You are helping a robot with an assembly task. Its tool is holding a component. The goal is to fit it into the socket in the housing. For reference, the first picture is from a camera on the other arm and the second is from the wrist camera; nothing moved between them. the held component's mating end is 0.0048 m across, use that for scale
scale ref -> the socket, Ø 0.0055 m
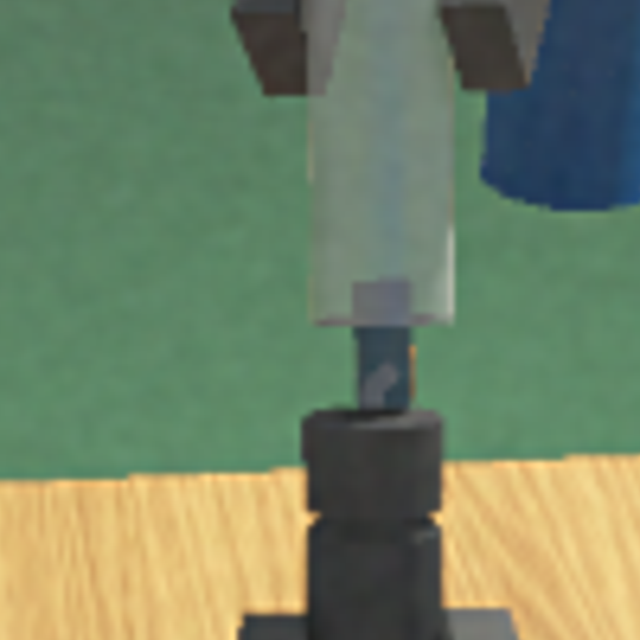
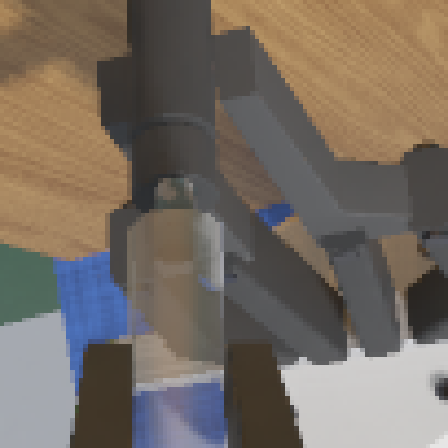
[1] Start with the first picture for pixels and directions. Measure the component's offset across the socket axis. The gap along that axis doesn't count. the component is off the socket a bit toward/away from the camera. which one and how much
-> away, 3 mm
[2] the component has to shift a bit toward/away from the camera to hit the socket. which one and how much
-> toward, 3 mm
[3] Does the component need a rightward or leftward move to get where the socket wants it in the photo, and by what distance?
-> Leftward, 1 mm
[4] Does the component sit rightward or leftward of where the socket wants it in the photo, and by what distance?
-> Rightward, 1 mm
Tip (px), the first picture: x=384, y=403
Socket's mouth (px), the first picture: x=372, y=414
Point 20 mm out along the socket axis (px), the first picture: x=371, y=150
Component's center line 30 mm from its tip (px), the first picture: x=378, y=7
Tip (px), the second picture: x=175, y=187
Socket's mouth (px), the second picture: x=174, y=199
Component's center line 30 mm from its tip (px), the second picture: x=178, y=404
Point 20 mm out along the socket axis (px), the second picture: x=178, y=339
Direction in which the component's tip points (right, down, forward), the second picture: [0.00, -0.92, 0.38]
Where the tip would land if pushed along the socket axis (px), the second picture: x=175, y=185
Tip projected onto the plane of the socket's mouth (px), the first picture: x=384, y=408
